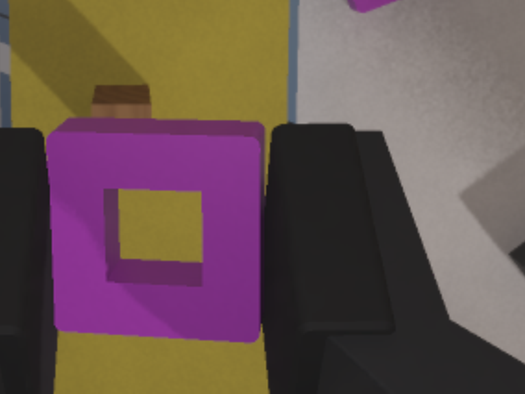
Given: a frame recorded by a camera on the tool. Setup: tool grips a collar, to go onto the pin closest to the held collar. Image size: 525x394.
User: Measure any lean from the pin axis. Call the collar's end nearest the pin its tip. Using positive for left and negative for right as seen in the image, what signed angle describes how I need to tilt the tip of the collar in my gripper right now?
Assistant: 11.6°

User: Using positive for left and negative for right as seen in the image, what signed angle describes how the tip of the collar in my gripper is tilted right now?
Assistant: -11.6°

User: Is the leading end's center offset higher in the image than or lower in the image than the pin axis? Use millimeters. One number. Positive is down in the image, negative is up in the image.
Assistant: +0.1

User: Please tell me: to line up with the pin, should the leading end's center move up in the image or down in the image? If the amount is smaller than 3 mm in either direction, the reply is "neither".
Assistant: neither

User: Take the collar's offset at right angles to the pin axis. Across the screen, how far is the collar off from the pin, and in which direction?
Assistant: 5.0 mm to the right

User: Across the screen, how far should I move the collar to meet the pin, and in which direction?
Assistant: 5.0 mm to the left

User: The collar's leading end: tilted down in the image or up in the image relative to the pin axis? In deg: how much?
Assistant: Up, 3.0 deg
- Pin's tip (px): [121, 133]
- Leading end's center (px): [164, 216]
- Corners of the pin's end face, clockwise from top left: [91, 104], [151, 104], [151, 162], [92, 162]
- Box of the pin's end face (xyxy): [91, 104, 151, 162]
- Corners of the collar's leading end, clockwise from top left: [63, 116], [265, 120], [265, 316], [70, 305]
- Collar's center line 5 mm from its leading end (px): [156, 231]
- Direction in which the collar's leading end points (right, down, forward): [0.19, -0.21, 0.96]
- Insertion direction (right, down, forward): [-0.01, -0.16, 0.99]

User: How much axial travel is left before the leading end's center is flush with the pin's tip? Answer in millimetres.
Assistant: Can't tell exactly when looking along the axis: about 37 to 54 mm. A look from the side would help.
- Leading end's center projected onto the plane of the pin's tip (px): [154, 134]
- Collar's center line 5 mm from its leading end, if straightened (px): [166, 229]
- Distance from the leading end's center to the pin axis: 5.0 mm
